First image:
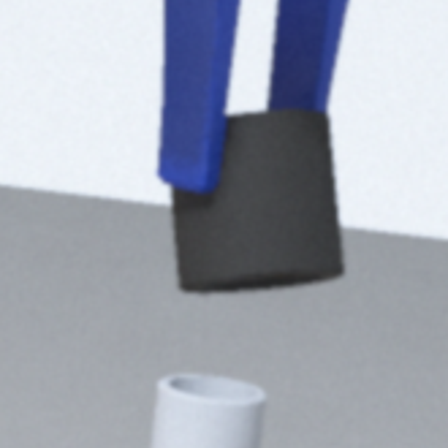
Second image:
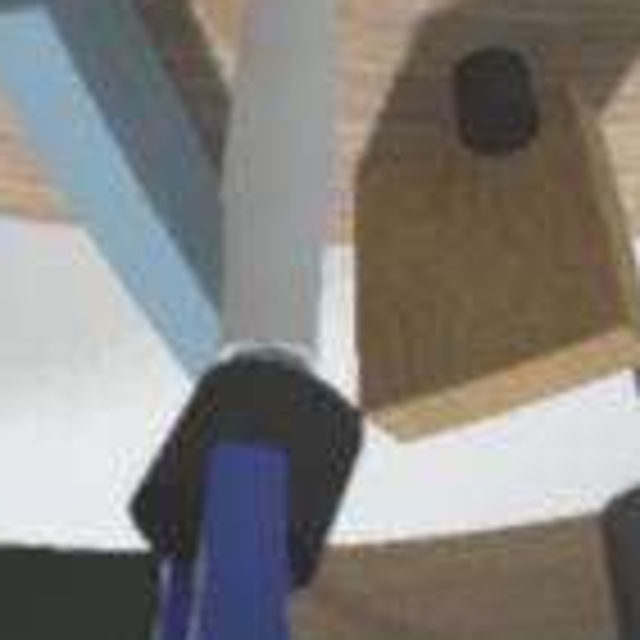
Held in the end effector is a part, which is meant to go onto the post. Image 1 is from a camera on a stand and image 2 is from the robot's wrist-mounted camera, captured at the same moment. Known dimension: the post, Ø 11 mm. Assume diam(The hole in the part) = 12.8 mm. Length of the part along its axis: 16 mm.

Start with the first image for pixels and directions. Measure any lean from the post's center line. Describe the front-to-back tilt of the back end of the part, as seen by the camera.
Leaning away from the camera
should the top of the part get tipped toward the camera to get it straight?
yes
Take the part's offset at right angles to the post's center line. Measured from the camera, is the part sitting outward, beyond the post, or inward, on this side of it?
Outward
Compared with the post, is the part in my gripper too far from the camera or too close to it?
It's too far from the camera.
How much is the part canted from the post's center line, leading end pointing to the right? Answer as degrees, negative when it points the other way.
12
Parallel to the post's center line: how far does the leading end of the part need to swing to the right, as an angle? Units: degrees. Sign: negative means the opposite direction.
-12
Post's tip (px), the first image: x=212, y=388
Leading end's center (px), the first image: x=261, y=283
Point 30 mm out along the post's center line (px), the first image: x=249, y=93
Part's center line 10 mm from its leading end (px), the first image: x=252, y=186
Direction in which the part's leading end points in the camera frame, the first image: [0.09, 0.99, -0.06]
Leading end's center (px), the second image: x=280, y=415
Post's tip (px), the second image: x=268, y=366
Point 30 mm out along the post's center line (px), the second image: x=255, y=622
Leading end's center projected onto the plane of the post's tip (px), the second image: x=283, y=332
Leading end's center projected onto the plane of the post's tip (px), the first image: x=249, y=378
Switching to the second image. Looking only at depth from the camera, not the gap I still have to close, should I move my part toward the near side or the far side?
Toward the far side.
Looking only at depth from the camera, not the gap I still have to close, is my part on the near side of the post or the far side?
It's on the near side.
